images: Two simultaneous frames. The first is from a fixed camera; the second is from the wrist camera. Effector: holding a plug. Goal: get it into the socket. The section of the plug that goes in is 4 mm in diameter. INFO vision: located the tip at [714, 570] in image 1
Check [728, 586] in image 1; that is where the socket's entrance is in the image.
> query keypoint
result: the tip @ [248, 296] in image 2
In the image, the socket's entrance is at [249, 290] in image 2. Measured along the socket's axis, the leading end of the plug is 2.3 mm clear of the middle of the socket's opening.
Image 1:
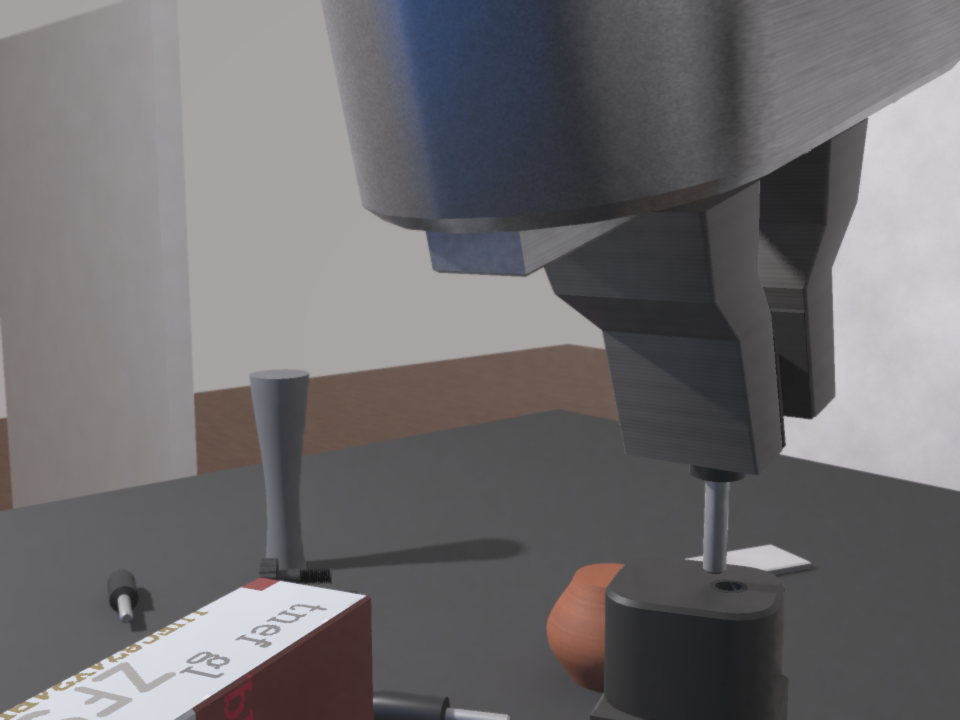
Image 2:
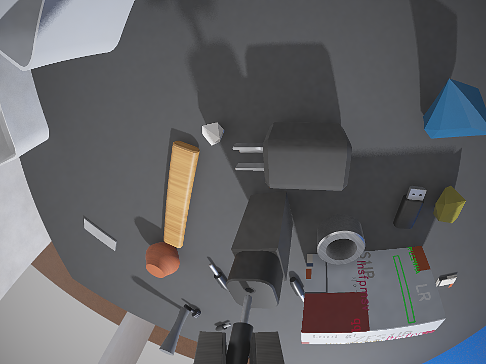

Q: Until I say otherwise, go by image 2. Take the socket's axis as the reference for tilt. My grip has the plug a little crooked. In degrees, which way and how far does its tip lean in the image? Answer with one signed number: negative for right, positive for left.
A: 3.9°
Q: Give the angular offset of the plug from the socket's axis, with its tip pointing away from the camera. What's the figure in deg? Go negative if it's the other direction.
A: +2.8
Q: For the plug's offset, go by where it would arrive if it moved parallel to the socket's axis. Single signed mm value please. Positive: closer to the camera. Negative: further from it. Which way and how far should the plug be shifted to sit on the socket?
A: 2.6
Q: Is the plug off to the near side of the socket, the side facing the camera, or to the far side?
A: far
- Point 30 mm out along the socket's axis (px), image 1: [733, 416]
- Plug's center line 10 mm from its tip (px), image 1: [716, 516]
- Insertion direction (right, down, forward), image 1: [0.00, 0.99, 0.14]
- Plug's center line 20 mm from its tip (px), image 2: [242, 330]
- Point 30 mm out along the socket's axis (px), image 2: [234, 343]
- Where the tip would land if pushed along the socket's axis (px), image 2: [249, 292]
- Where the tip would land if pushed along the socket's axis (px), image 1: [714, 583]
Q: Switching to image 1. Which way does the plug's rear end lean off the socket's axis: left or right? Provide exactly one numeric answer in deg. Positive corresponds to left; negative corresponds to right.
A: -0.5
